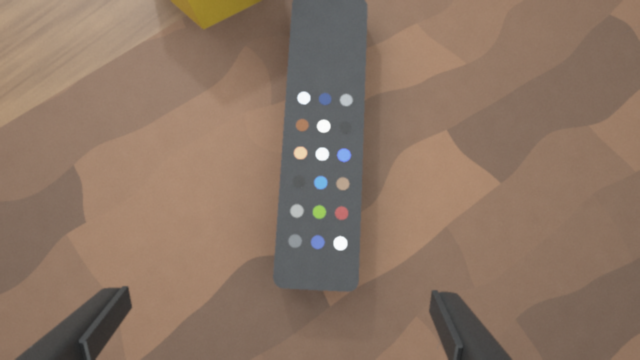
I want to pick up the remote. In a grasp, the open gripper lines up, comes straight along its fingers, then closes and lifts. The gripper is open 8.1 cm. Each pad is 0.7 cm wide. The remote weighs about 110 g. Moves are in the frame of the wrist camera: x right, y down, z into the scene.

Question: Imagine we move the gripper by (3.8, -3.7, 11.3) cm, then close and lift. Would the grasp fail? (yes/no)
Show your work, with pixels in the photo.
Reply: Open fingertips: (296, 169) and (439, 171)
Their height above the table: 1.1 cm
Way in: a finger hits the remote at (294, 180).
Answer: yes
